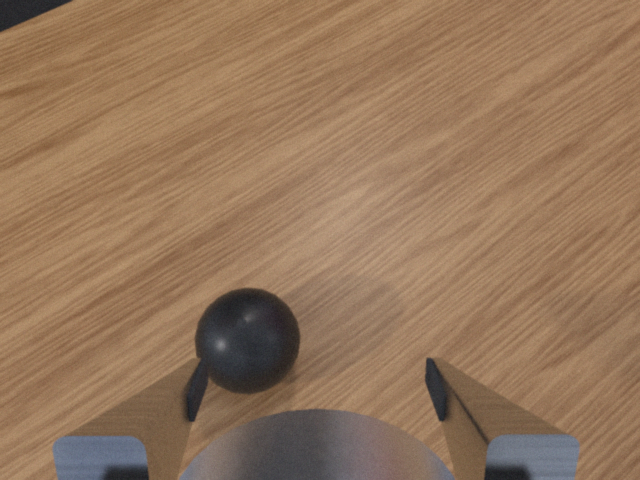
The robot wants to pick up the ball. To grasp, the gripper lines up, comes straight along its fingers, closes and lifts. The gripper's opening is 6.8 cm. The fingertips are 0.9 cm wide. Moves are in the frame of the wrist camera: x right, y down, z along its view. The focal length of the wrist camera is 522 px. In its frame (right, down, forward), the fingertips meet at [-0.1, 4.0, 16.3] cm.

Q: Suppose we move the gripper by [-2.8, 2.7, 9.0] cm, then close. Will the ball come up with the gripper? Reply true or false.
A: false

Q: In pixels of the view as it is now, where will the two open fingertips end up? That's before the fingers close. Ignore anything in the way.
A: [189, 377] and [329, 377]

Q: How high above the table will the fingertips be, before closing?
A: 1.1 cm
